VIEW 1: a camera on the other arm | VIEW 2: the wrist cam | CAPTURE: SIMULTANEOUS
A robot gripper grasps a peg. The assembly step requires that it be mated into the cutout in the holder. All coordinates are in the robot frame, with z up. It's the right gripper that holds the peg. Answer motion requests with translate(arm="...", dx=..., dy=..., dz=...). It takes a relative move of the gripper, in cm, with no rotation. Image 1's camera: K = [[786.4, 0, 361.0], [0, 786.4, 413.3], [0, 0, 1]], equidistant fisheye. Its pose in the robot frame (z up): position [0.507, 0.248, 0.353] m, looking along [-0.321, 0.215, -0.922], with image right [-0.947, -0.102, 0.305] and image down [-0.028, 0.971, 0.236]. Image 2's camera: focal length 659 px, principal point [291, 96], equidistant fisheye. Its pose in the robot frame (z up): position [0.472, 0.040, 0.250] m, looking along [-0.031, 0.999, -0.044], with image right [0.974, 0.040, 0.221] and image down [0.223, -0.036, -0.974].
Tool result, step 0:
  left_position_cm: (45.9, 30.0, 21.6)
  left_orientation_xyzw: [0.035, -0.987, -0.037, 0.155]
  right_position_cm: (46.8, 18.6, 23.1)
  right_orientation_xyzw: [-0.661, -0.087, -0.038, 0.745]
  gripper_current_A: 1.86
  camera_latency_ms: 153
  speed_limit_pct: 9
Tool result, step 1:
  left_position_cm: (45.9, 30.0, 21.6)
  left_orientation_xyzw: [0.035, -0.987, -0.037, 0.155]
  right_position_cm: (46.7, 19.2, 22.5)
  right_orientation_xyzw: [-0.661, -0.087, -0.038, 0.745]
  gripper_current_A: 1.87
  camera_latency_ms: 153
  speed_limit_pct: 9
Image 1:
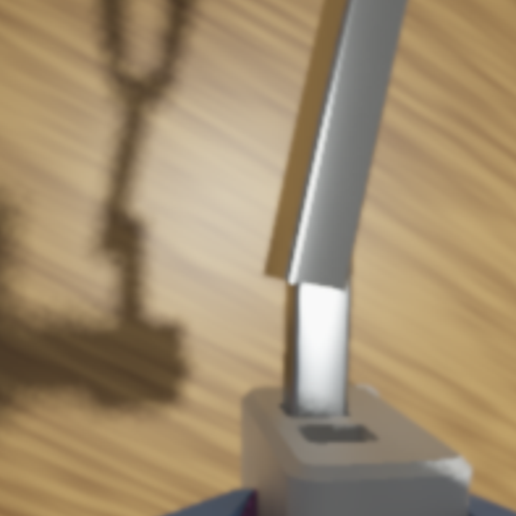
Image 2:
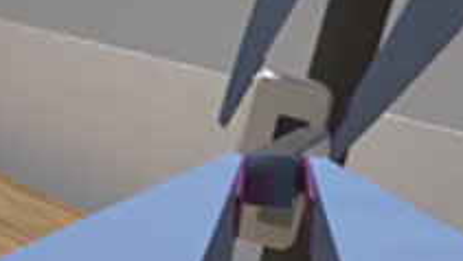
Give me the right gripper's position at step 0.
(46.8, 18.6, 23.1)
